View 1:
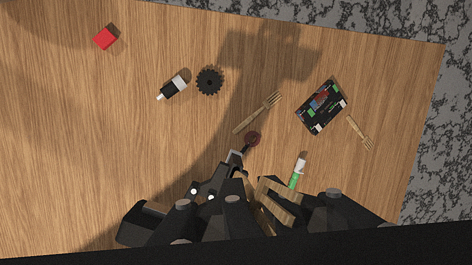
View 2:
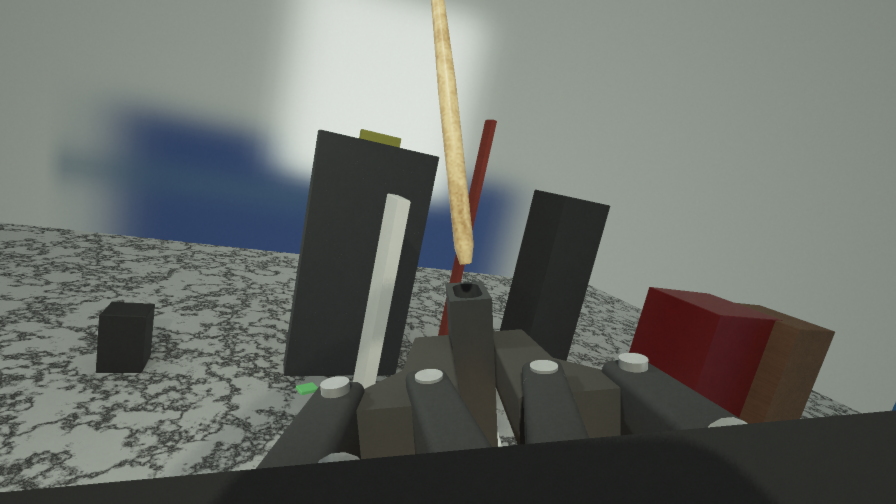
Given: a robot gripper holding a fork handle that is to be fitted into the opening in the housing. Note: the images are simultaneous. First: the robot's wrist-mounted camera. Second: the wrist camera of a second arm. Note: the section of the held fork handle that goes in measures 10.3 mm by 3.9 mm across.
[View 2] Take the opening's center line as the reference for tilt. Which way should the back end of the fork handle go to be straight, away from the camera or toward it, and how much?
Toward the camera, 13 degrees.
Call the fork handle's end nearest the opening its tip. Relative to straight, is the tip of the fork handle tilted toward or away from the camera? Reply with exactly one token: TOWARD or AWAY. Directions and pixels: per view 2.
TOWARD
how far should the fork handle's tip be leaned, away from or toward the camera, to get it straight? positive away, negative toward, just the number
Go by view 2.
+13°
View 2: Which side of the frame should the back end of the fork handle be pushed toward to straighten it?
Right
